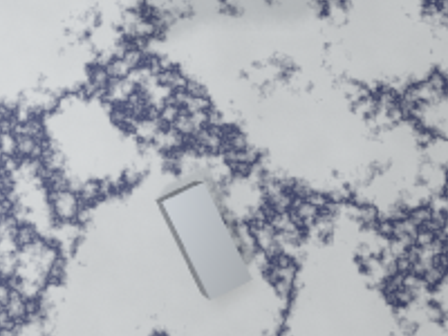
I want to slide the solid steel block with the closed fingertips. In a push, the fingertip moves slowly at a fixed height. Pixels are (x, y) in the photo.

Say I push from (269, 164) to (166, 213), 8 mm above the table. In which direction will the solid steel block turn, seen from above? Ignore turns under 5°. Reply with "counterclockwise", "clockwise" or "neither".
counterclockwise
